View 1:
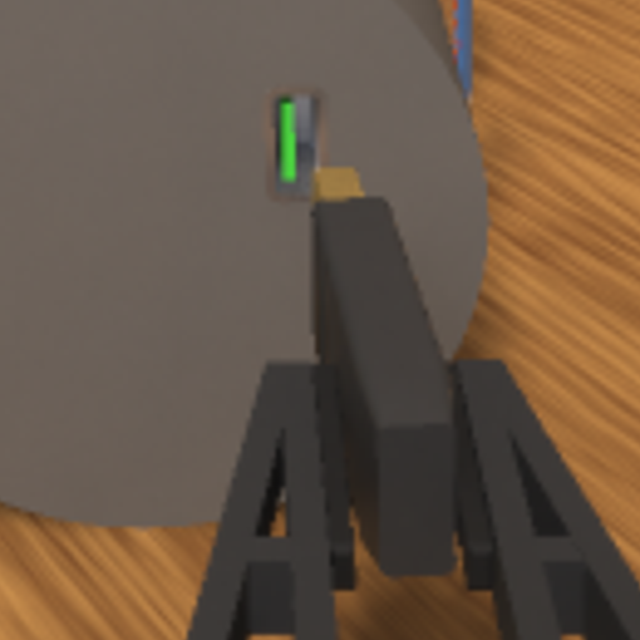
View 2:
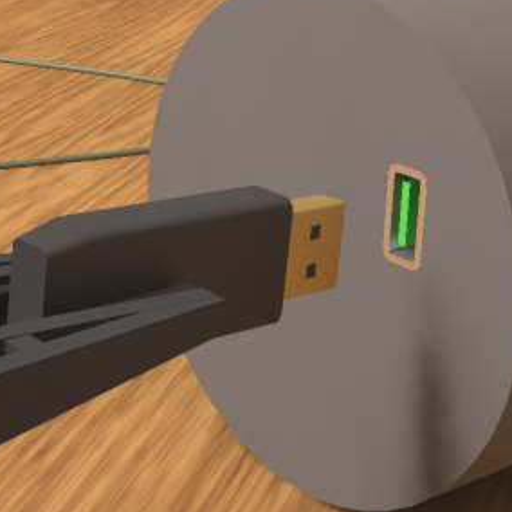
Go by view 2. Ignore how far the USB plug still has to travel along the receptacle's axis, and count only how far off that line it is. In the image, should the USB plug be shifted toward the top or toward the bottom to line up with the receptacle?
Toward the top
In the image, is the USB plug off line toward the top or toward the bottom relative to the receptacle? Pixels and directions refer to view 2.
Toward the bottom
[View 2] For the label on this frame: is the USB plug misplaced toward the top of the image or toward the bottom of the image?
Bottom
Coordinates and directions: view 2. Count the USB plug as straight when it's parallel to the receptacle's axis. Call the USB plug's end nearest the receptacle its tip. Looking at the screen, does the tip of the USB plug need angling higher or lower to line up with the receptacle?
Higher
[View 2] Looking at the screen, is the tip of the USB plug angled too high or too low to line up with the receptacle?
Too low
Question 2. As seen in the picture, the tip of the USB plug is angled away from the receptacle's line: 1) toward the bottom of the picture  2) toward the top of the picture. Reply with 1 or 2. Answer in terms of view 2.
1
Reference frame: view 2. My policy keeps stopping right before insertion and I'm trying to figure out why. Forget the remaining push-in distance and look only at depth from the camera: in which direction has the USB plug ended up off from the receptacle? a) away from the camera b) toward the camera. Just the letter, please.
b
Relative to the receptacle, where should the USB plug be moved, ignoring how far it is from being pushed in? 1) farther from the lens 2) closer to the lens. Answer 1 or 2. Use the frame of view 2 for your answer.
1
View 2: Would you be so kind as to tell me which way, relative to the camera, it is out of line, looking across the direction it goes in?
Toward the camera
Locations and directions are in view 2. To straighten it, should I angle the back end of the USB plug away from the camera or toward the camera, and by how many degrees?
Away from the camera, 5 degrees
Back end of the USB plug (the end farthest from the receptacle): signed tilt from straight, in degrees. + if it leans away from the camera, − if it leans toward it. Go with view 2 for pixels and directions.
-5°
